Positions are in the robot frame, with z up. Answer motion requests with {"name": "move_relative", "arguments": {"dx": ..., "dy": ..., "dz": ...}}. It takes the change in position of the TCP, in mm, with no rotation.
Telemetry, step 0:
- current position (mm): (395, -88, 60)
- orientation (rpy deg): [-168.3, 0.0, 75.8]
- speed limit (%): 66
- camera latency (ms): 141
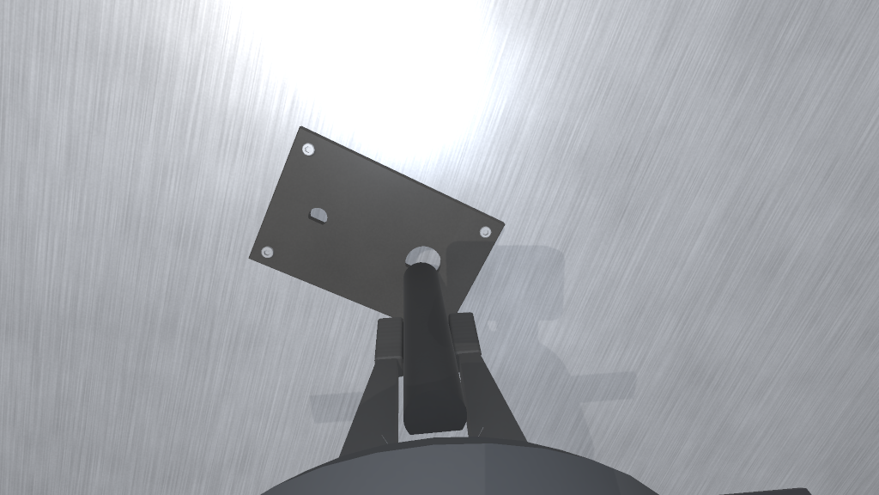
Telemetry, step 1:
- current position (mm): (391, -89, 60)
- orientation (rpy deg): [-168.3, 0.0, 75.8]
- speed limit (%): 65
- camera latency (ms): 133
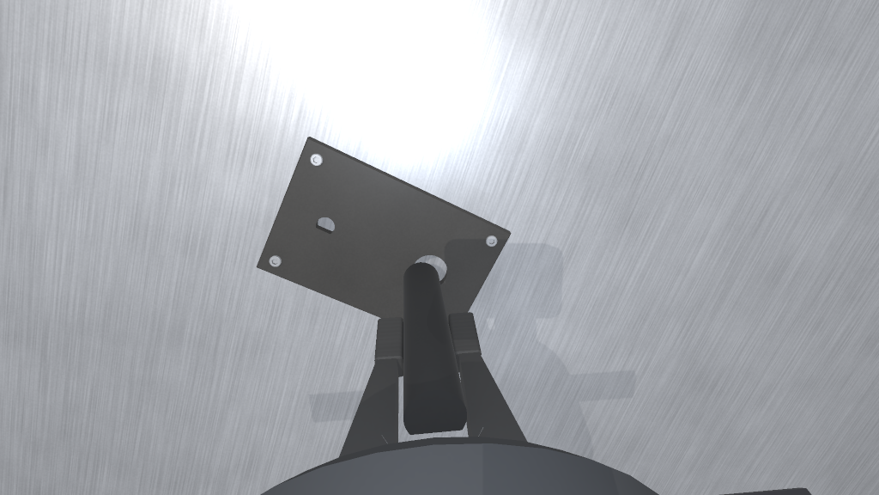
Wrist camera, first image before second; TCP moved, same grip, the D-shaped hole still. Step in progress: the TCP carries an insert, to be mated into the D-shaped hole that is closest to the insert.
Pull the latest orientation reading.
[-168.3, 0.0, 75.8]
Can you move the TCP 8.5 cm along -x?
{"name": "move_relative", "arguments": {"dx": -85, "dy": 0, "dz": 0}}
